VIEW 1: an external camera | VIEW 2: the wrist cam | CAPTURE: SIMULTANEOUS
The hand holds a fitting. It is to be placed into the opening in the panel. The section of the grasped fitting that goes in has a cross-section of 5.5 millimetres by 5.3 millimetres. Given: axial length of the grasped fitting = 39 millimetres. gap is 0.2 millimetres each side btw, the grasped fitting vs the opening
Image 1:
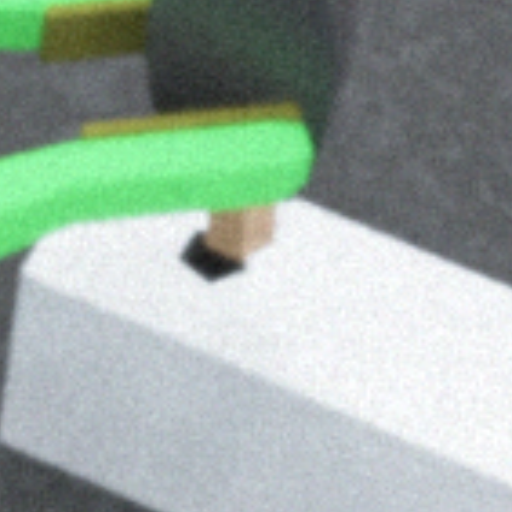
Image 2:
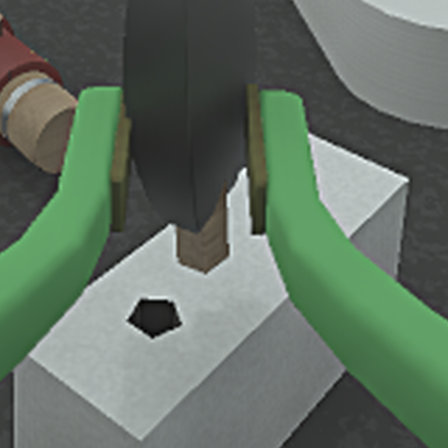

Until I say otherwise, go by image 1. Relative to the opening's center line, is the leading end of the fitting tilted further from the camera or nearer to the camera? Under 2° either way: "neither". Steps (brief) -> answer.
If it were straight, the fitting would be seen about 40° from end-on
It's seen about 43° from end-on
Its back end leans 43 - 40 = 3° further from the camera, so its leading end points nearer to the camera
Answer: Nearer
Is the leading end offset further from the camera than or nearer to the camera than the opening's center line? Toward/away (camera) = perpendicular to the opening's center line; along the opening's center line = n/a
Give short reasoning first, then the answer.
Image 1: leading end at [240, 236], opening at [214, 255]
Image 2: leading end at [202, 255], opening at [155, 316]
Let g be the gap along the axis, d the offset away from image 1's camera, and s the offset to the right in image 1
s ≈ 1.7 mm
In image 1 it looks 1.9 mm out along the axis: 0.64 g + 0.77 d = 1.9
In image 2 it looks 4.8 mm across the axis (right is positive): -0.92 d + 0.4 s = 4.8
Solving: g = 8.4 mm, d = -4.5 mm
Answer: Nearer
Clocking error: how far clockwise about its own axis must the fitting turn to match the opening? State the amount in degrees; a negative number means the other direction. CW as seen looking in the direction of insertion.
10
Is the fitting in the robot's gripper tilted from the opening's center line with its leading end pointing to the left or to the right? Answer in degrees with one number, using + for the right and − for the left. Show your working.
Leading end at [240, 236]
20 mm back along its center line: [249, 56]
If it were straight, that would be at [271, 70]
The difference has a component of 24.4 px to the left
At about 13.34 px/mm, that's 24.4 / 13.34 = 1.8 mm
Its back end leans asin(1.8 / 20) = 5° that way, so its leading end points to the right
Answer: 5
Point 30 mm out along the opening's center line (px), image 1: [260, 9]
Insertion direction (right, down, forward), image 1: [-0.06, 0.67, 0.74]
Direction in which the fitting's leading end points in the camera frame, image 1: [0.02, 0.72, 0.69]
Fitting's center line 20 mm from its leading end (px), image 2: [194, 96]
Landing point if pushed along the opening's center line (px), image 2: [199, 319]
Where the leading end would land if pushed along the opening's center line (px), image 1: [227, 302]
